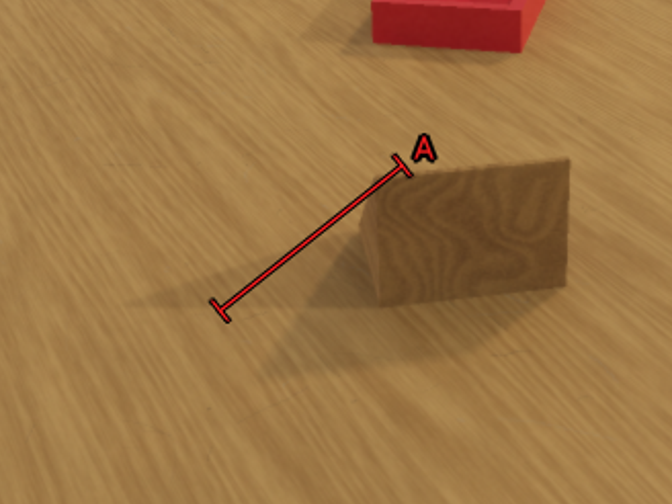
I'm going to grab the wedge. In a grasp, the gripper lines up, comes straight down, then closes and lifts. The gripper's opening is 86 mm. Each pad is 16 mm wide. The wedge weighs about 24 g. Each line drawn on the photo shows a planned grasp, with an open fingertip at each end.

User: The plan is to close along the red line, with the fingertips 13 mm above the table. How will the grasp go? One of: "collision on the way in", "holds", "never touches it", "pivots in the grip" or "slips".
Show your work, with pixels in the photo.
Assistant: Open fingertips: [220, 310] and [402, 165]
Way in: clear.
The fingers overlap it by 5 mm from their tips.
They meet a corner or a slope.
That's too steep for friction to hold.
Answer: slips
